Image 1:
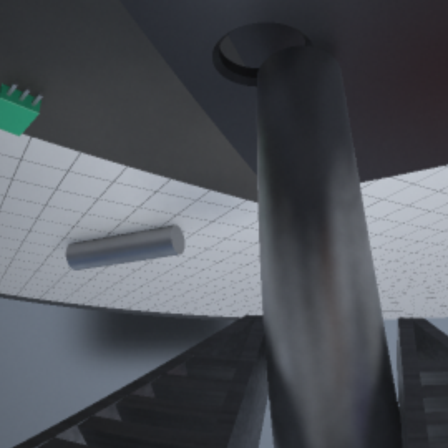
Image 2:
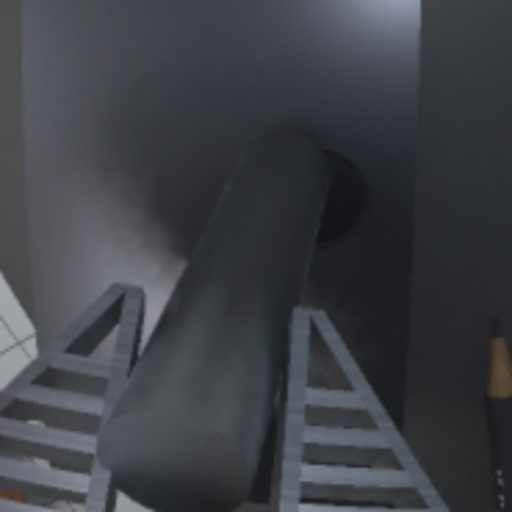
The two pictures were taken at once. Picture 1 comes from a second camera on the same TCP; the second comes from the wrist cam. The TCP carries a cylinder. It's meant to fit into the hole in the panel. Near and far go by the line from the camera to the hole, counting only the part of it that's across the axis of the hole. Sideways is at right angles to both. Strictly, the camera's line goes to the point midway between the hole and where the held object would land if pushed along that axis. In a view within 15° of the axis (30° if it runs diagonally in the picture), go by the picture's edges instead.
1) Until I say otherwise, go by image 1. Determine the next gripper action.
Tilt the cylinder's rear end 11° to the far side, pivoting on its tip. Shift the cylinder 7 mm left and 4 mm to the near side. Then push it straight in.
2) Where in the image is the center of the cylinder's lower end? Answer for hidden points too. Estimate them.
(299, 78)
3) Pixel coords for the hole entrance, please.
(263, 57)
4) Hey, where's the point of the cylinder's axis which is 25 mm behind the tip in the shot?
(308, 179)
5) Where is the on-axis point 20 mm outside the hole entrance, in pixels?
(268, 145)
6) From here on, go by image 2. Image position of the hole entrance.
(316, 200)
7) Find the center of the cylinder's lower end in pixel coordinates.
(284, 173)
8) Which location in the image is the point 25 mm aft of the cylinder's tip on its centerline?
(259, 239)
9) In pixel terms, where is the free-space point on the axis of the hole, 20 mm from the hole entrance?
(304, 232)
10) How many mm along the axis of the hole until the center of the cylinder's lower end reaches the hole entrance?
3 mm
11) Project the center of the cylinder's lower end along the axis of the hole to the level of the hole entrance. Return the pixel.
(286, 169)
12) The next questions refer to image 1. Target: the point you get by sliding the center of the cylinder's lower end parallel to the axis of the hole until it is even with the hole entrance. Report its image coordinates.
(298, 67)
